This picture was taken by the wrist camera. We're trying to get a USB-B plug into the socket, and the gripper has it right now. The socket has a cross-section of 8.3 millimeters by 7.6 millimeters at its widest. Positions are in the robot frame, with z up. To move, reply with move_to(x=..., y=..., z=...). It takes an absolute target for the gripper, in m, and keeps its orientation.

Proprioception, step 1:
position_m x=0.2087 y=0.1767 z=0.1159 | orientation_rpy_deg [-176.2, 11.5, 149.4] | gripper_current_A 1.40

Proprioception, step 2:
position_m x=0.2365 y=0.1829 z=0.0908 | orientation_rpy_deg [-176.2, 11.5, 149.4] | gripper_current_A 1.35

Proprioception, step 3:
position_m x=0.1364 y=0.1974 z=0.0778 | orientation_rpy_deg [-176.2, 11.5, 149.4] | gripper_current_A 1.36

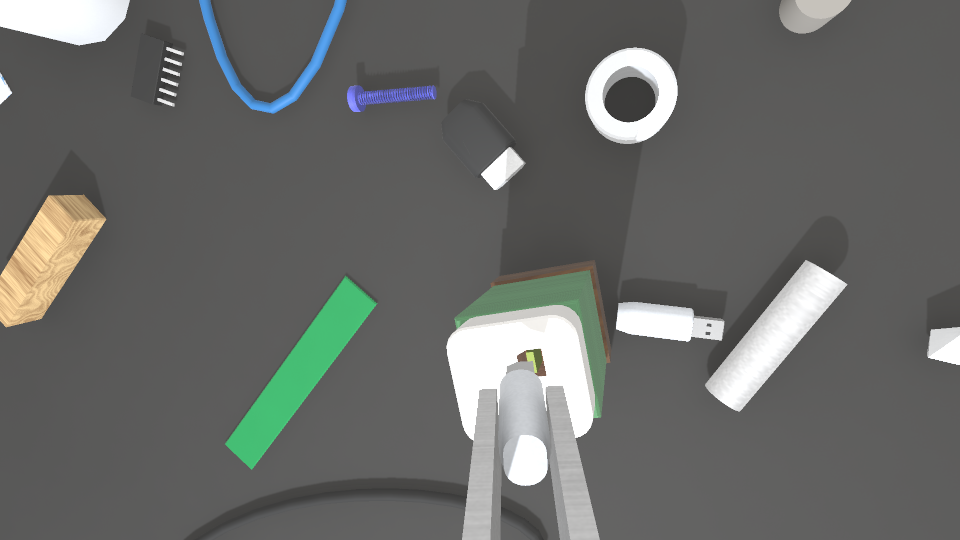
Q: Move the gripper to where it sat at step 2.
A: move_to(x=0.2365, y=0.1829, z=0.0908)
